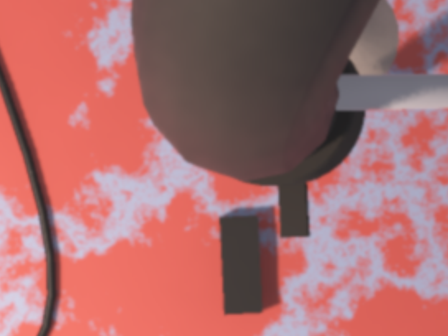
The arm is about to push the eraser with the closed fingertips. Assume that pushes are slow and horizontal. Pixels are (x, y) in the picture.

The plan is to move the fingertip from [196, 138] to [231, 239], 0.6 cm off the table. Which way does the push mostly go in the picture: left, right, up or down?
down

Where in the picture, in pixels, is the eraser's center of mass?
[240, 264]

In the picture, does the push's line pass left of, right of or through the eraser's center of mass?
Through it

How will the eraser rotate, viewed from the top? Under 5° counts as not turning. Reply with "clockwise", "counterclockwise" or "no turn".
no turn
